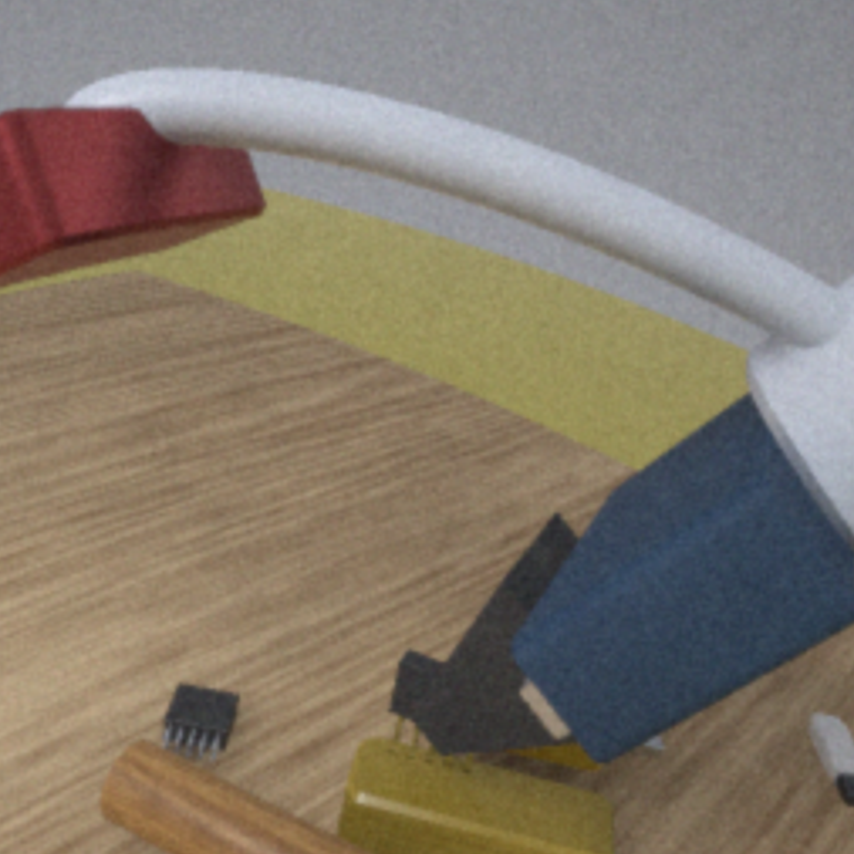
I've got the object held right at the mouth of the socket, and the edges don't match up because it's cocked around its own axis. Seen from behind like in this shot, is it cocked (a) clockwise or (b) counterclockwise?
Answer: a
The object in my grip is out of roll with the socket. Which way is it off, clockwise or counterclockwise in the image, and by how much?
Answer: Clockwise, by 14°.
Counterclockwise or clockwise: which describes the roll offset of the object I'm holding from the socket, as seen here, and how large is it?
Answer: Clockwise, 14°.
